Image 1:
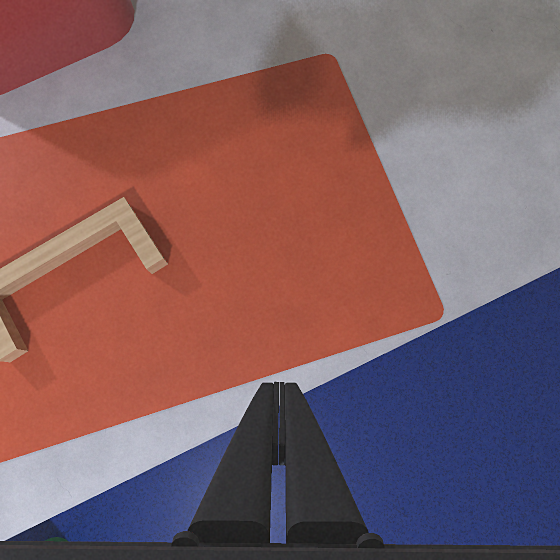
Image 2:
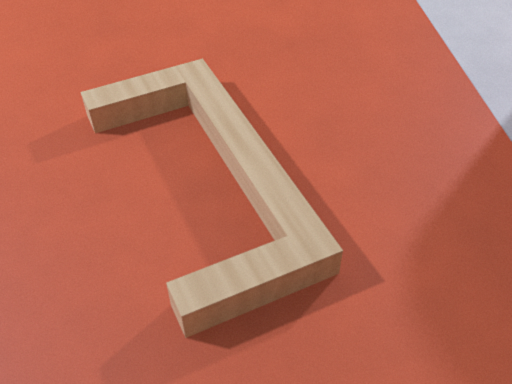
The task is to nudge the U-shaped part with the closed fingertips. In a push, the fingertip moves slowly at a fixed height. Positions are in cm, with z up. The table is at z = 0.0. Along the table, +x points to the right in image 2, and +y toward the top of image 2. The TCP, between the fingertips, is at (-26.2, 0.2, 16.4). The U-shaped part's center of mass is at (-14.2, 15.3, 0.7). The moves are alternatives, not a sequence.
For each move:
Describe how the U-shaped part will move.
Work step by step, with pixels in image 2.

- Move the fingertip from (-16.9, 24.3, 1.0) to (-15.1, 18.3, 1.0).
Center of mass: (219, 164)
Path: (174, 44) to (201, 115)
The line of the push goes through the center of mass.
That leaves almost no lever to turn it.
Answer: It slides along with almost no turn.

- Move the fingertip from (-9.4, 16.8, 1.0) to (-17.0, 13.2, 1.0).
Center of mass: (219, 164)
Path: (327, 136) to (146, 197)
Looking along the push, its line passes 0.7 cm left of the center of mass.
Pushing on the left turns it clockwise.
Answer: It slides, and turns clockwise by about 35° (seen from above).

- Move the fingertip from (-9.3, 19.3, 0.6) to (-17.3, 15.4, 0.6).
Center of mass: (219, 164)
Path: (324, 108) to (148, 165)
Looking along the push, its line passes 1.4 cm right of the center of mass.
Pushing on the right turns it counterclockwise.
Answer: It slides, and turns counterclockwise by about 40° (seen from above).

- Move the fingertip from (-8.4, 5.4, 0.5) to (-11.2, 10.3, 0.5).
Center of mass: (219, 164)
Path: (387, 383) to (292, 260)
Looking along the push, its line passes 0.1 cm right of the center of mass.
That leaves almost no lever to turn it.
Answer: It slides along with almost no turn.

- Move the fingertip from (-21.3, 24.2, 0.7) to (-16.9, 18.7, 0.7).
Center of mass: (219, 164)
Path: (94, 51) to (164, 115)
The line of the push goes through the center of mass.
That leaves almost no lever to turn it.
Answer: It slides along with almost no turn.
